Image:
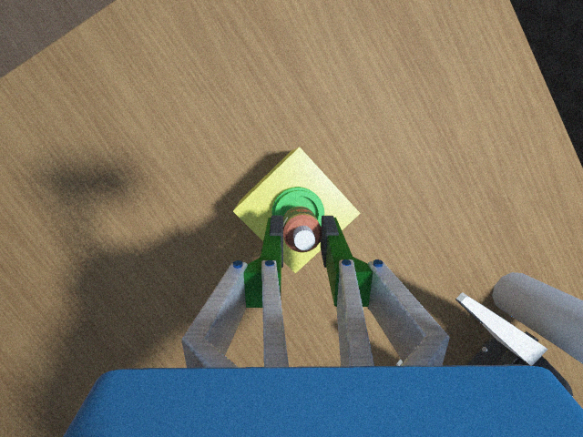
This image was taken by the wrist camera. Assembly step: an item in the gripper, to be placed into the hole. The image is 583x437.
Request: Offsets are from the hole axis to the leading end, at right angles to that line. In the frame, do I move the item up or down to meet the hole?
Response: up

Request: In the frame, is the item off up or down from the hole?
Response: down

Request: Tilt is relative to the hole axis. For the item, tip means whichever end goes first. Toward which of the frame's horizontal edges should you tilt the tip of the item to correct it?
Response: Toward the bottom edge

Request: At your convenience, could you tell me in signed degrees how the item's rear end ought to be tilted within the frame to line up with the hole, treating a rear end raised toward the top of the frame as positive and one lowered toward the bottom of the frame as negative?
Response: +2.9°
